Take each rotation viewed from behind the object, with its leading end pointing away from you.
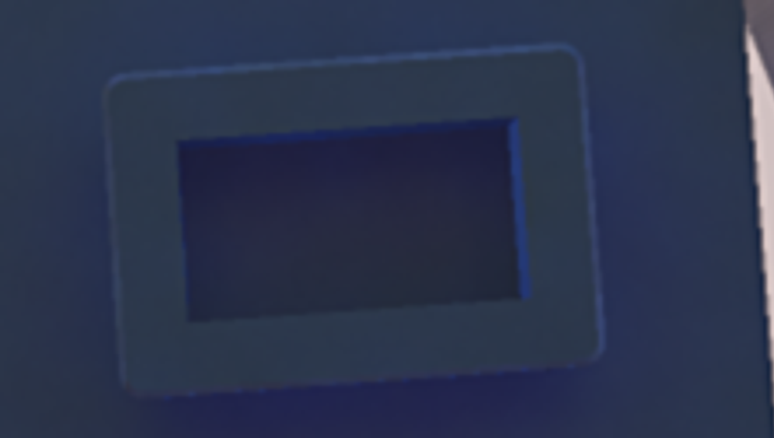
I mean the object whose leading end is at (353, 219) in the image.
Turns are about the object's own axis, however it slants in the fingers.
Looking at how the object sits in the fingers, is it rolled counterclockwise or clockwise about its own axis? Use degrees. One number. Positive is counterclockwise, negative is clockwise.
17.0
